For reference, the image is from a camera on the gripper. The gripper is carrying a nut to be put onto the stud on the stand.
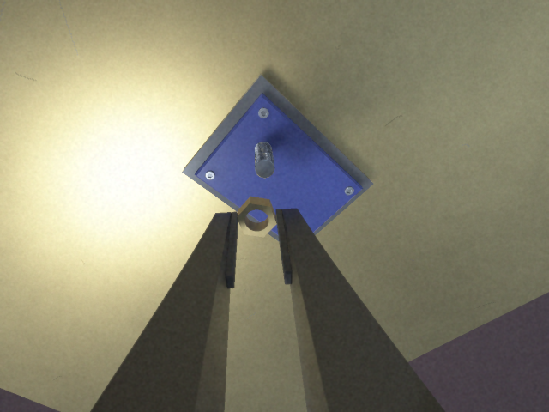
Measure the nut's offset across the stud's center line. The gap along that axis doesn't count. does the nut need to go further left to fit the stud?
no
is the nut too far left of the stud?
yes
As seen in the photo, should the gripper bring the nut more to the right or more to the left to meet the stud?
It should bring it more to the right.
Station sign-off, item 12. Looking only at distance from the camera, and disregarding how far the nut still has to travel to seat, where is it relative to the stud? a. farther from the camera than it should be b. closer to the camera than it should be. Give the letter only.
a
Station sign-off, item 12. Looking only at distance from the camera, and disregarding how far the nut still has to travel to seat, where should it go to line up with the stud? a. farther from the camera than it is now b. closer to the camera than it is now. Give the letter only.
b
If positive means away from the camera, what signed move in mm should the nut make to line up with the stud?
-13.7 mm
